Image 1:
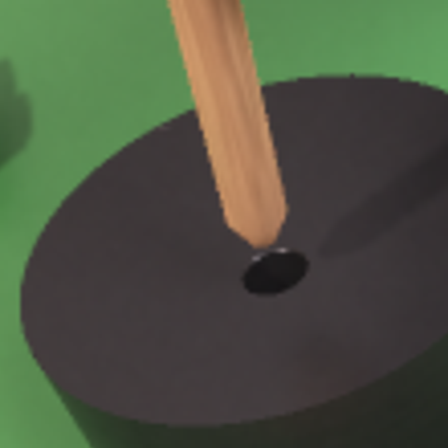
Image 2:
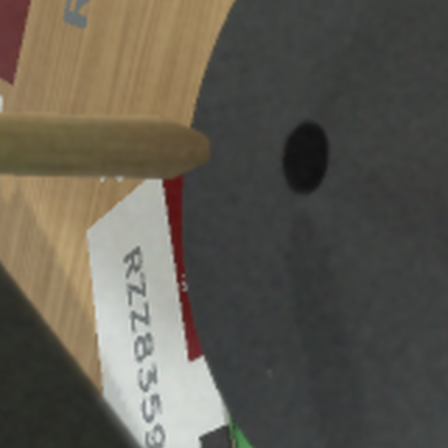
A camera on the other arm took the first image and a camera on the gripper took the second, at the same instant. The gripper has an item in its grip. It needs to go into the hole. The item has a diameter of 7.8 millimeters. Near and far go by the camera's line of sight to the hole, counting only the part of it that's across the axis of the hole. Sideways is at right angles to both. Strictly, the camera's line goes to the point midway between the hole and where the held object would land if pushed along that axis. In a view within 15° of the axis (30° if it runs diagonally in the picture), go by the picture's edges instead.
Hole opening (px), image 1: (275, 271)
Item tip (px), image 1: (262, 237)
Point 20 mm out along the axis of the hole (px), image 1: (228, 164)
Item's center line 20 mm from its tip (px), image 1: (235, 125)
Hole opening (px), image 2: (303, 157)
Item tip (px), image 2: (203, 149)
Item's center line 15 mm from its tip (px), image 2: (85, 146)
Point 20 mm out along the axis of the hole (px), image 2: (149, 133)
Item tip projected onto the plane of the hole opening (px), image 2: (280, 161)
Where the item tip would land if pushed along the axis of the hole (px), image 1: (285, 290)
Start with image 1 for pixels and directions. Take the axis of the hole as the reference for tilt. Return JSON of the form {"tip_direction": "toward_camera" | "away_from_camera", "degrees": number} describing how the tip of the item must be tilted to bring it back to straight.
{"tip_direction": "toward_camera", "degrees": 5}
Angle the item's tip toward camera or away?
toward
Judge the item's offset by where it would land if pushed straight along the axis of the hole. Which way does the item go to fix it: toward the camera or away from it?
Away from the camera, 4.7 mm.
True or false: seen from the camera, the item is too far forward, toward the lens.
True
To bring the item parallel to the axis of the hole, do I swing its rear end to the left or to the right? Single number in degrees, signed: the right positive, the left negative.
-7
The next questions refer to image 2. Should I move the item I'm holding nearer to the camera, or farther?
I should move it nearer.
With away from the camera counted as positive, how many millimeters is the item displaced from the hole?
4.6 mm
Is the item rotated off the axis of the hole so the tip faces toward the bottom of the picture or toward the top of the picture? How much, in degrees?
7° up
